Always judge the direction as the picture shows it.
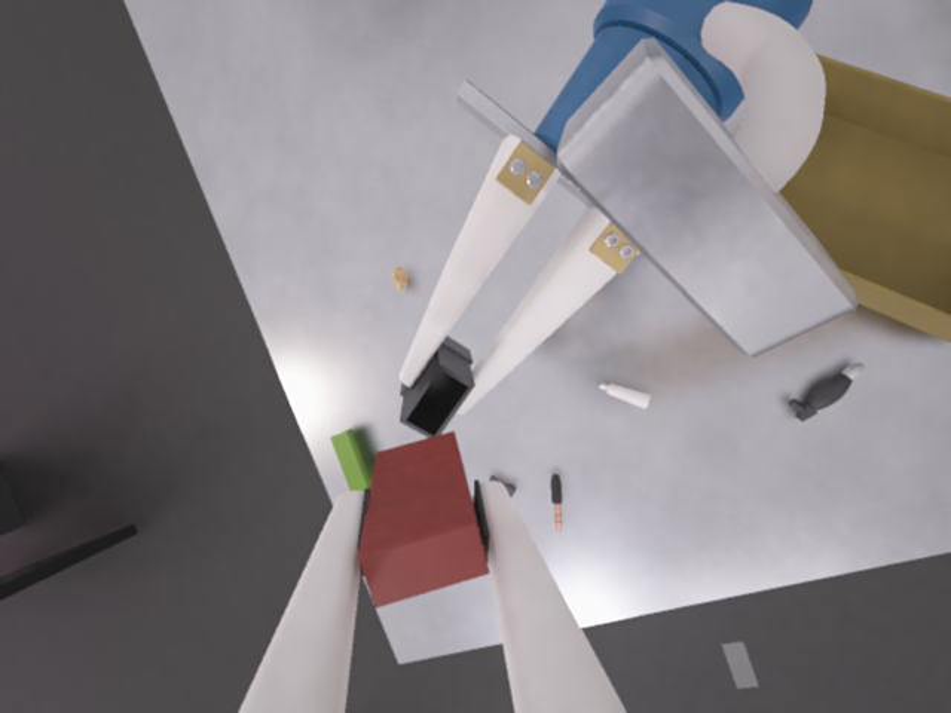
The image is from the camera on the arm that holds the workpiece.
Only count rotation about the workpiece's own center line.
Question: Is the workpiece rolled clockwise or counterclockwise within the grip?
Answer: counterclockwise
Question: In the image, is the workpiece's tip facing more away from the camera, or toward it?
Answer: away
